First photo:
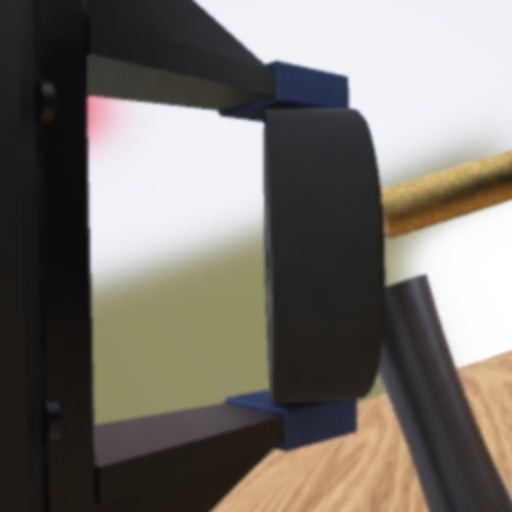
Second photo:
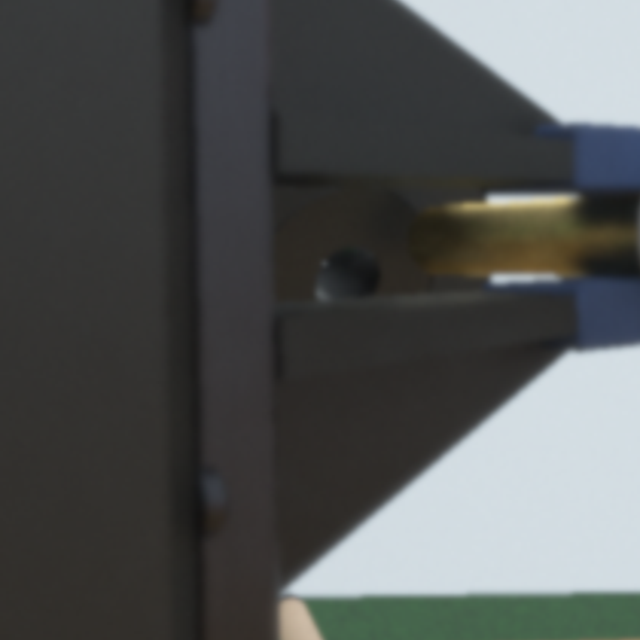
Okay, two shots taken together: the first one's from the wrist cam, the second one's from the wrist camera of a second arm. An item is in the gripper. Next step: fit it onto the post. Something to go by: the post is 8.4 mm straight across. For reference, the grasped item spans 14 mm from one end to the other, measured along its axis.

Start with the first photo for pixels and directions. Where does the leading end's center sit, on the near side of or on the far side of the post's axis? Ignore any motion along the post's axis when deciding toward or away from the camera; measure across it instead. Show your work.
The first photo: leading end at (359, 253), post at (381, 215)
The second photo: leading end at (349, 279), post at (437, 240)
Let g be the gap along the axis, d the offset away from the first photo's camera, and s the offset downward in the first photo
s ≈ 4.7 mm
In the first photo it looks 4.9 mm out along the axis: 0.98 g + 0.18 d = 4.9
In the second photo it looks 10.9 mm out along the axis: 0.52 g - 0.86 d + 0.02 s = 10.9
Solving: g = 6.6 mm, d = -8.6 mm
Answer: near side

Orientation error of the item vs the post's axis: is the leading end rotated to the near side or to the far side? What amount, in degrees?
1° to the far side

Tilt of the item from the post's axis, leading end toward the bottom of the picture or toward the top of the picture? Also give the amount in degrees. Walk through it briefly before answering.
Leading end at (359, 253)
10 mm back along its center line: (295, 255)
If it were straight, that would be at (297, 272)
The difference has a component of 17.9 px toward the top of the picture
At about 6.51 px/mm, that's 17.9 / 6.51 = 2.7 mm
Its rear end leans asin(2.7 / 10) = 16° that way, so its leading end points toward the bottom of the picture
Answer: 16° down

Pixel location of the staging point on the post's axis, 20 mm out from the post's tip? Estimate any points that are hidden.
(266, 251)

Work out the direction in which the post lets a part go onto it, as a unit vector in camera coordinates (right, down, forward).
[0.95, -0.30, 0.09]

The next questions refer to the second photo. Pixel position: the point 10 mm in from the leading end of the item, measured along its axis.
(313, 257)

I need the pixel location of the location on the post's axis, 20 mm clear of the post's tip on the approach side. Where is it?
(361, 242)

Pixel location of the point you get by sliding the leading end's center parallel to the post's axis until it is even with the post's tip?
(374, 280)

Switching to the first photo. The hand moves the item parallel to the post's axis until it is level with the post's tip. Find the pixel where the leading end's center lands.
(399, 240)

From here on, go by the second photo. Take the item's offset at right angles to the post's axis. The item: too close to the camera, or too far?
Too close

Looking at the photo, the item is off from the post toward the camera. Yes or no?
Yes
